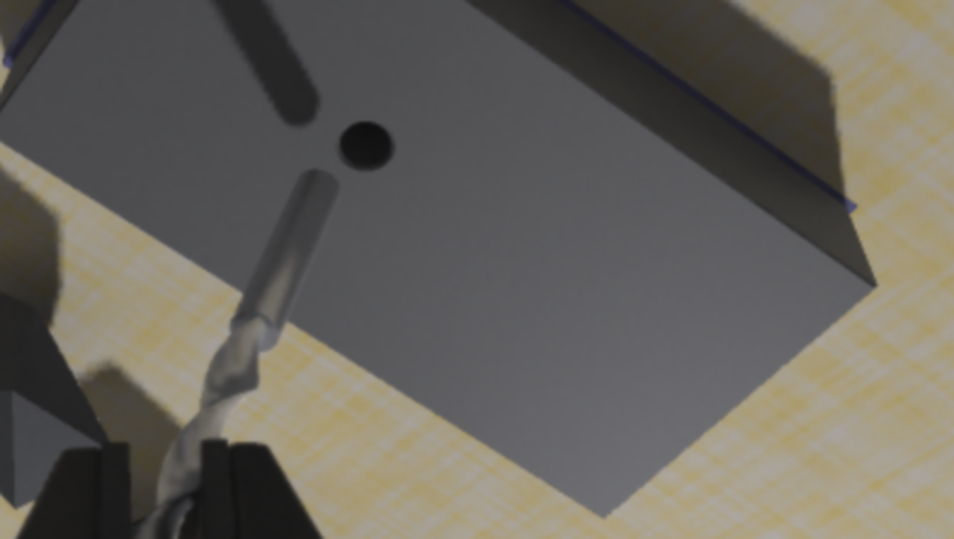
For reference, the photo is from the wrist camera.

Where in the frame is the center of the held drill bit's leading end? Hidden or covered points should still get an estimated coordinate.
x=319, y=186
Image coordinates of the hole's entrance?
x=365, y=145
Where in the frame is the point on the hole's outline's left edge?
x=339, y=143
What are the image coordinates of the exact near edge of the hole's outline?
x=367, y=123
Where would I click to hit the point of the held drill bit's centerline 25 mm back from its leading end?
x=254, y=330
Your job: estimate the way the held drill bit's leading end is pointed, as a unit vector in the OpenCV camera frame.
[0.29, -0.56, 0.77]
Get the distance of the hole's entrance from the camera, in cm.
18.0 cm
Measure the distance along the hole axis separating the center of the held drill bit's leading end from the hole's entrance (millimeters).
5.0
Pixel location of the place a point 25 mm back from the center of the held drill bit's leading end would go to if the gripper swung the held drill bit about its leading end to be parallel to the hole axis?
x=306, y=326
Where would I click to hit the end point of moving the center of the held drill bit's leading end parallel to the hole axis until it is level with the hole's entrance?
x=322, y=162
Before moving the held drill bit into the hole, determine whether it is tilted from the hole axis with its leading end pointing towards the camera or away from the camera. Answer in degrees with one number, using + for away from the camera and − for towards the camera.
-3
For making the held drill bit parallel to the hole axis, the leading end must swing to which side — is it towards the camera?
No
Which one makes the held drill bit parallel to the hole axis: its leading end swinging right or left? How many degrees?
11° left
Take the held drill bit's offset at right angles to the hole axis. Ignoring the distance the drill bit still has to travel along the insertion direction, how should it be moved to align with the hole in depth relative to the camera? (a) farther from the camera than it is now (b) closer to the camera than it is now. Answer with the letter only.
b
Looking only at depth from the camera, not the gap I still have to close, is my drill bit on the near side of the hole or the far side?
It's on the far side.
